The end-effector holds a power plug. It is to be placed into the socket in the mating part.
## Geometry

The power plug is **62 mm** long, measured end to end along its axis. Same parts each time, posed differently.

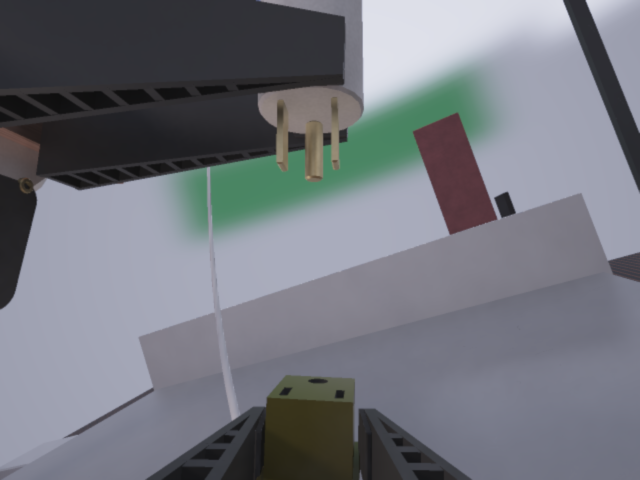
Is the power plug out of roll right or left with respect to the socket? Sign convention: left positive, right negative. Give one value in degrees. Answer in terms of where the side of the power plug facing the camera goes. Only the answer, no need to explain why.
-0.7

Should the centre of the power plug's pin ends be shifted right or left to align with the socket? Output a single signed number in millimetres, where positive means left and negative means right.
-2

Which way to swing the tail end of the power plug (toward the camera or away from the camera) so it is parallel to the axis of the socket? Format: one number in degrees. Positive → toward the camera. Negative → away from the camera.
-0.2

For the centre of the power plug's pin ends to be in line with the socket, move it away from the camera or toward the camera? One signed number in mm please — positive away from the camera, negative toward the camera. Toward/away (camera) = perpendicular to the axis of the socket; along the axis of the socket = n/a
5

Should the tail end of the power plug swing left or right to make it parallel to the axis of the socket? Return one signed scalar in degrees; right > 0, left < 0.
1.2

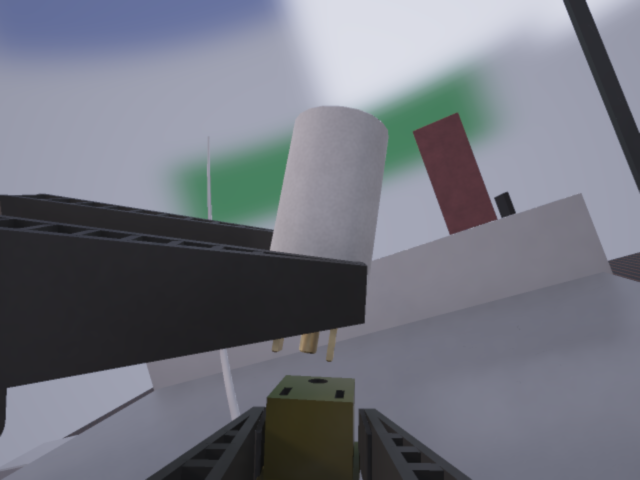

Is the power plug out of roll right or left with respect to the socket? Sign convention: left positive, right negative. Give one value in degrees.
-2.1

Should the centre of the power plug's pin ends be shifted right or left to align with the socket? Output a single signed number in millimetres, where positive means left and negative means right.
-3

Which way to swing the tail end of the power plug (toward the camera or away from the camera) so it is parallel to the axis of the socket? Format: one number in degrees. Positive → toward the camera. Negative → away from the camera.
4.8

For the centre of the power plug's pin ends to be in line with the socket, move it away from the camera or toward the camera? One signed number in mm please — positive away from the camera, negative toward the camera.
0

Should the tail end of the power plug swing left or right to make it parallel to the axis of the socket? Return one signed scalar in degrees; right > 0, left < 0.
-8.1

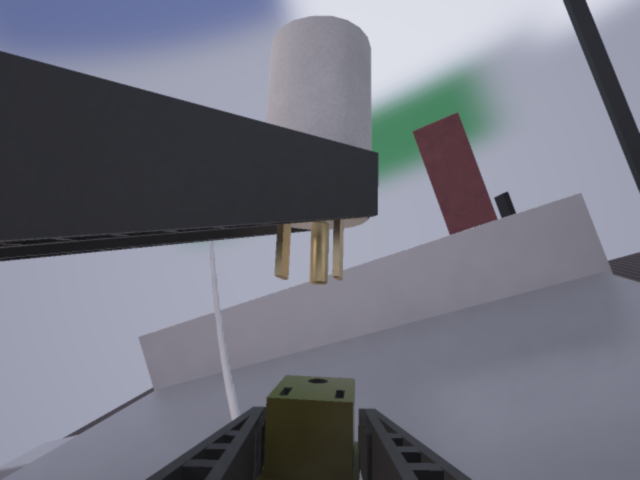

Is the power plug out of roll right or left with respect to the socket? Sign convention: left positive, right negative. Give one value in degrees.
4.3

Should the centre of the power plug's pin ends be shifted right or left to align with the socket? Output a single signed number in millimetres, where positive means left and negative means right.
-1

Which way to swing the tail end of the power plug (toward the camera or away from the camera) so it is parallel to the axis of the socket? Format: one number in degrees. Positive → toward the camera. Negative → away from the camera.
5.2

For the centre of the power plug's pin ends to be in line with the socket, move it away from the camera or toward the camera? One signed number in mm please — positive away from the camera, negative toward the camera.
8

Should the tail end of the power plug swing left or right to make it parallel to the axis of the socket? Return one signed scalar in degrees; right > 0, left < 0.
-0.7

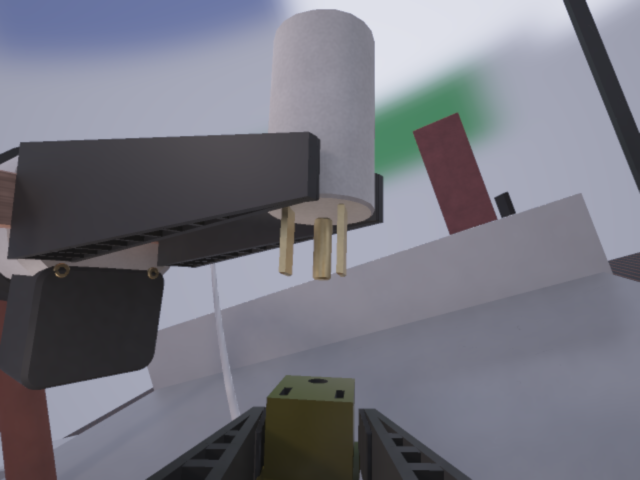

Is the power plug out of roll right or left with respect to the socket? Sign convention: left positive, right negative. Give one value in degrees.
4.0

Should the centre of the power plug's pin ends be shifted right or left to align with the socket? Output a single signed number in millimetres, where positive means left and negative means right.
0

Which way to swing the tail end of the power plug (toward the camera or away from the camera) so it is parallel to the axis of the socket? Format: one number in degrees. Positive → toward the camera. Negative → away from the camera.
3.6

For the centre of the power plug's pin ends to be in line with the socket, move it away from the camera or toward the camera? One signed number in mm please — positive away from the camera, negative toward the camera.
7

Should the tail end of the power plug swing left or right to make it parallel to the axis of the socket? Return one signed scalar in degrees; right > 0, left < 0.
-0.6

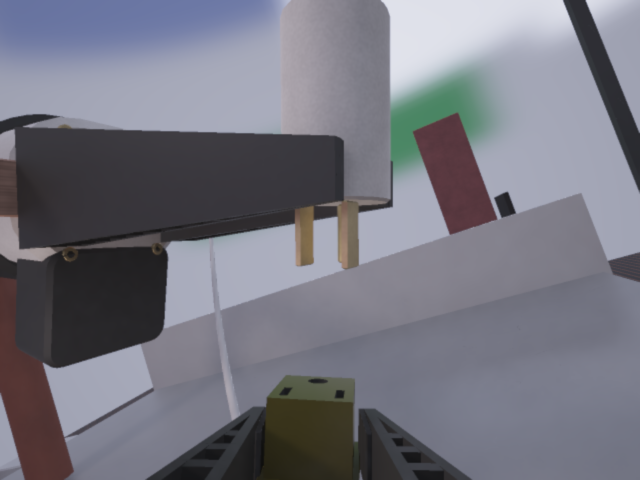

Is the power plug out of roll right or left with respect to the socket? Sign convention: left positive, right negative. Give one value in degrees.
23.5

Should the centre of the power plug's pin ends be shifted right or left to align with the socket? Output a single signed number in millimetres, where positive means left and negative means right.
5

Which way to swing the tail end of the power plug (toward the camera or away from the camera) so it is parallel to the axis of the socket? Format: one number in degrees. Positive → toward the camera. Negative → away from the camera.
-9.4

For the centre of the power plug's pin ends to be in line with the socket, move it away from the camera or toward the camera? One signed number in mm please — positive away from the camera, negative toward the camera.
0

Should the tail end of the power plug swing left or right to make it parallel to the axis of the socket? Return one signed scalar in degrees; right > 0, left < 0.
1.5

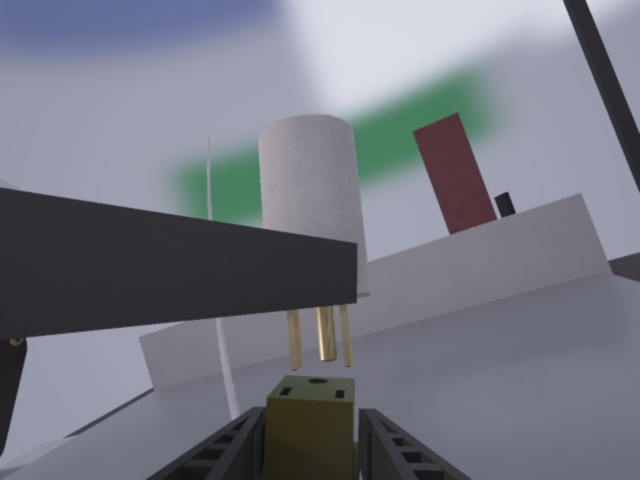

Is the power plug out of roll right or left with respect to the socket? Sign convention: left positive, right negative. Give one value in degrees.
2.5

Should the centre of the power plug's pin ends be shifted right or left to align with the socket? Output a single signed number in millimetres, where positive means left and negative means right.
2

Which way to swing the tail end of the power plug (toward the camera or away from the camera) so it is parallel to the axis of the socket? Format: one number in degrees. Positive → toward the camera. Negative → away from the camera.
3.6

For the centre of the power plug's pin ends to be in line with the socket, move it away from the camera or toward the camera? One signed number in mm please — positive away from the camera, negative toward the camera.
-1

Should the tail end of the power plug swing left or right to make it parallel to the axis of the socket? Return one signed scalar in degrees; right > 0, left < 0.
6.2

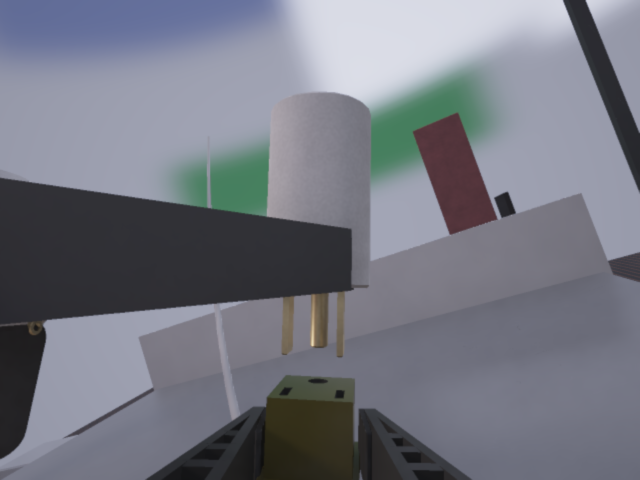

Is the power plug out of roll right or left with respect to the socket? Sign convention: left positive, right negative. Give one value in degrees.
0.0

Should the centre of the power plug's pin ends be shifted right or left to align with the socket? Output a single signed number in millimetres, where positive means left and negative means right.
0

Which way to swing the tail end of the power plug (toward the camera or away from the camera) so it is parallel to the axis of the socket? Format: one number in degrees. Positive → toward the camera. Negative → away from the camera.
0.0

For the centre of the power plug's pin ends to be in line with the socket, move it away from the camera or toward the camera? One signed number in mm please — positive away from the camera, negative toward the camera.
0

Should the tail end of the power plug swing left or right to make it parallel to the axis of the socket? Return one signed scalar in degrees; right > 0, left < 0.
0.0

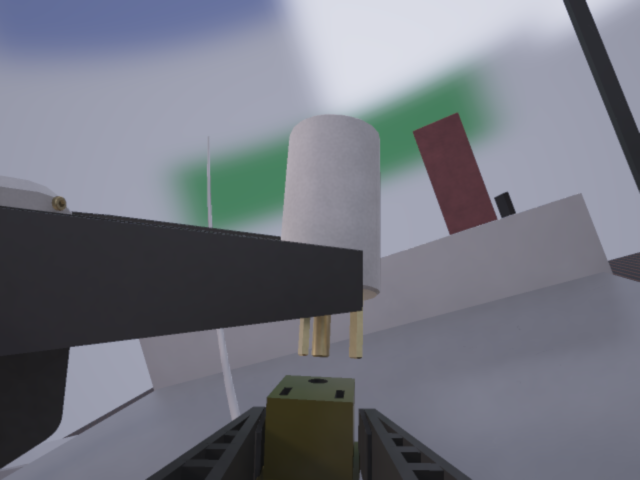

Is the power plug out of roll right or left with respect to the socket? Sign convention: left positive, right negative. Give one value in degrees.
-17.1

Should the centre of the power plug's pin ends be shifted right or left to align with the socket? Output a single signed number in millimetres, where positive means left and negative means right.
2

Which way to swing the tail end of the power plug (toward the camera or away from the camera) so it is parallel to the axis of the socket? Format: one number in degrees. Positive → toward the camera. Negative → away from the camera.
10.7

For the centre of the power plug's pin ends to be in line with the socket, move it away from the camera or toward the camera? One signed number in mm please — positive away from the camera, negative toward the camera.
1

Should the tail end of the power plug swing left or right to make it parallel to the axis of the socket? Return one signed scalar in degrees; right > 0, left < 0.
-1.5
